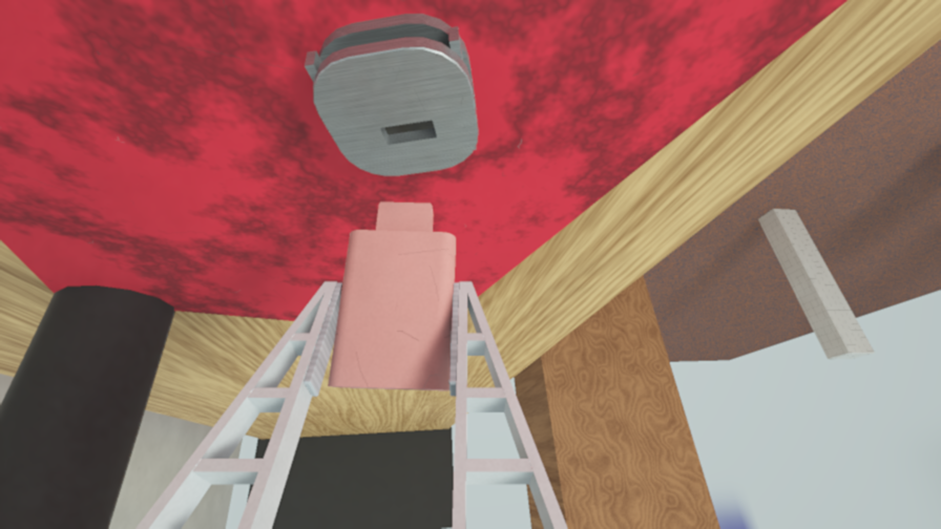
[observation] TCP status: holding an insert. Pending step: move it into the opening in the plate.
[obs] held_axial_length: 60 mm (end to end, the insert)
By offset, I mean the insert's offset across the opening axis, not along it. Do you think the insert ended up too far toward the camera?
No
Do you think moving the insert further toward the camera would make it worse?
No
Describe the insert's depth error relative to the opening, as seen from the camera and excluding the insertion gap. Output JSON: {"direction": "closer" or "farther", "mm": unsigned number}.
{"direction": "farther", "mm": 6.8}
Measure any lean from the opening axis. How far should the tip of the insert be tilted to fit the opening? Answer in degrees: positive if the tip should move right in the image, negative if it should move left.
-4°
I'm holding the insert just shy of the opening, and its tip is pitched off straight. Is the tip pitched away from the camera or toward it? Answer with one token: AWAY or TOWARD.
TOWARD
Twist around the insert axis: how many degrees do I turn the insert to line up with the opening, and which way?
7°, counterclockwise
